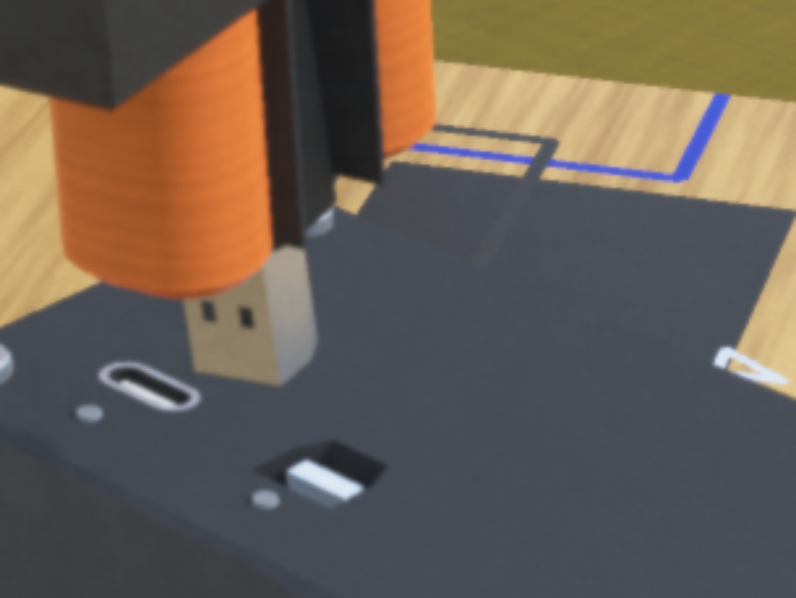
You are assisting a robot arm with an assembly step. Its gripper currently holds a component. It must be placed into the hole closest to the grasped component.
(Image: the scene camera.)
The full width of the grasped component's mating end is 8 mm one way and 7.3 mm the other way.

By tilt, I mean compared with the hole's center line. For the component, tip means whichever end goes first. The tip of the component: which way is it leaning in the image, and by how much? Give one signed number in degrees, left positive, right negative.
-7°

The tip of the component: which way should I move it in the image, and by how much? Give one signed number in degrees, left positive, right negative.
7°

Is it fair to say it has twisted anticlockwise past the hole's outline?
Yes

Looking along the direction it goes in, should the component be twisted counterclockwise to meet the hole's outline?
No.

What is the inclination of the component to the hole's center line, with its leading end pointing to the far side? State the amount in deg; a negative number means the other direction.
-1

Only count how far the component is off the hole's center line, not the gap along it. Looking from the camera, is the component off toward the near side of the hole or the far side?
Near side

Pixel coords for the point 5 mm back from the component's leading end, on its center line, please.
[254, 301]

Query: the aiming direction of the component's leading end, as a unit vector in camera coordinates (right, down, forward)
[0.14, 0.95, 0.28]

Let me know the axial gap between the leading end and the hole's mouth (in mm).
11.5

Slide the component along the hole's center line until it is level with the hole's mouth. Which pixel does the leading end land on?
[265, 491]

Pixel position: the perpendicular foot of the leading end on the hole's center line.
[324, 340]
